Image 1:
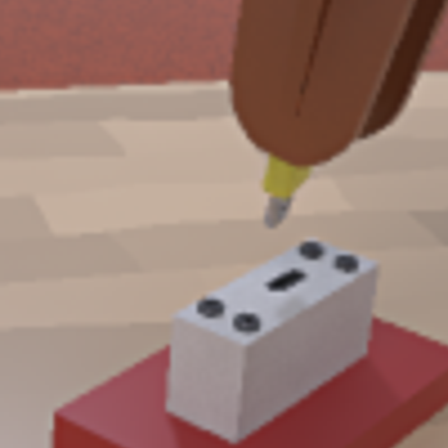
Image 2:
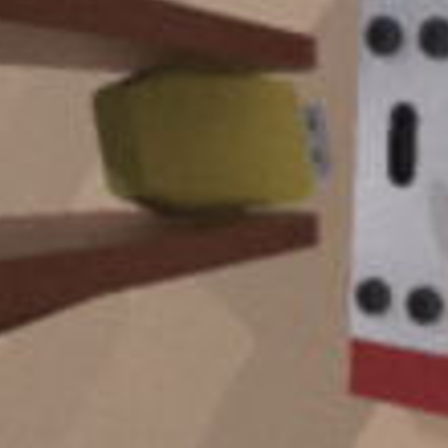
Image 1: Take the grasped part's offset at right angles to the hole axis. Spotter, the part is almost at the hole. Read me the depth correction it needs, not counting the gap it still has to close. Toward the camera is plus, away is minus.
+2.0 mm
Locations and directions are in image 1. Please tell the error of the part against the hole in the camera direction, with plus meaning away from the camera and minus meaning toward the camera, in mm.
+2.0 mm
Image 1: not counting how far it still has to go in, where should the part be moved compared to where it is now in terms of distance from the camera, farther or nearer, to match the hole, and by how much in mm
nearer, 2.0 mm
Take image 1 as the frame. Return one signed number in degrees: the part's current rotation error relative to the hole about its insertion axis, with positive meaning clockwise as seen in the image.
-14
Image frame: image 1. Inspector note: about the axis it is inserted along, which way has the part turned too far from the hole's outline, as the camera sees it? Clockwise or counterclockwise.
counterclockwise
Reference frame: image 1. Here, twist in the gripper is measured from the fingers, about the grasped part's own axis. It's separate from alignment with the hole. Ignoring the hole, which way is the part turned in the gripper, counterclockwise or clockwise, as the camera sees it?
It's turned counterclockwise in the gripper.
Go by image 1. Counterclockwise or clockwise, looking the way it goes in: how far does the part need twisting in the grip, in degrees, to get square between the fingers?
clockwise, 10 degrees
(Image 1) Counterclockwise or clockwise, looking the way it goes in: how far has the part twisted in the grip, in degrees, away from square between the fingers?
counterclockwise, 10 degrees
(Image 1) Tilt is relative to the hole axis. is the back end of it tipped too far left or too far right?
right
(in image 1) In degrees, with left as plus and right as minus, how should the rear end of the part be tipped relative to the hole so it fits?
+8°
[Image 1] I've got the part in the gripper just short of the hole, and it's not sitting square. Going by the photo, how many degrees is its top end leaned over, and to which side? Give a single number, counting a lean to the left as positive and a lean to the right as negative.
-8°
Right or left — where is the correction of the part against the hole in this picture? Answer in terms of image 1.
Right
